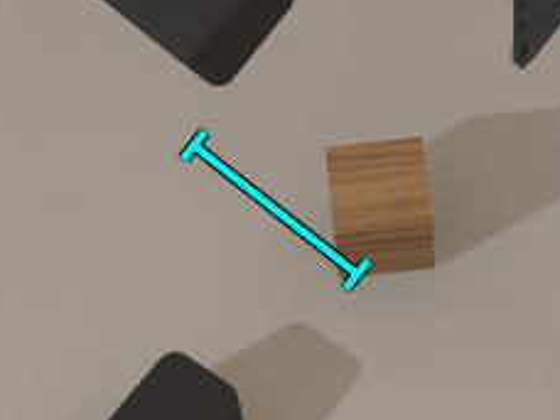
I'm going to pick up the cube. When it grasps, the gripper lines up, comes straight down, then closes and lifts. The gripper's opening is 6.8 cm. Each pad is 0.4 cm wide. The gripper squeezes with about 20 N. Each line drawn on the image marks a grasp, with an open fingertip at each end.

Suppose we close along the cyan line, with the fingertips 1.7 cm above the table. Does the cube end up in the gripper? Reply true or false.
false
